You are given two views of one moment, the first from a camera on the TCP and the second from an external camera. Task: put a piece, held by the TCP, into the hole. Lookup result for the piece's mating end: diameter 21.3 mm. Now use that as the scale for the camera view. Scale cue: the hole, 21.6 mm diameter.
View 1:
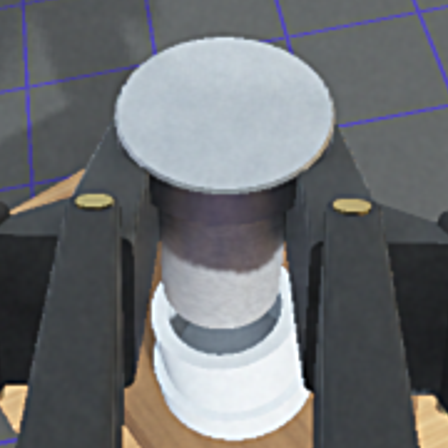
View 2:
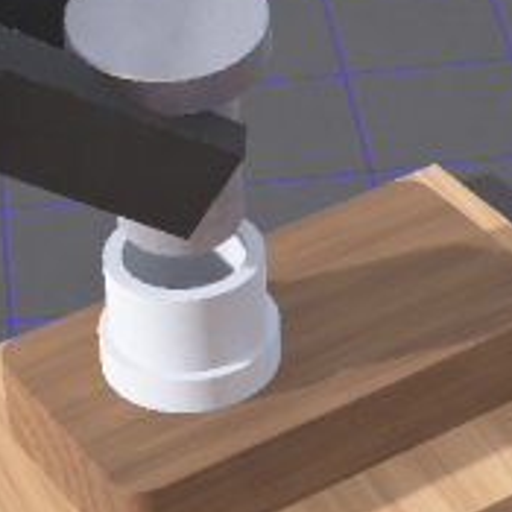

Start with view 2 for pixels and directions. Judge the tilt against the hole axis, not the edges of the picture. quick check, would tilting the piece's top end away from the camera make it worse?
no
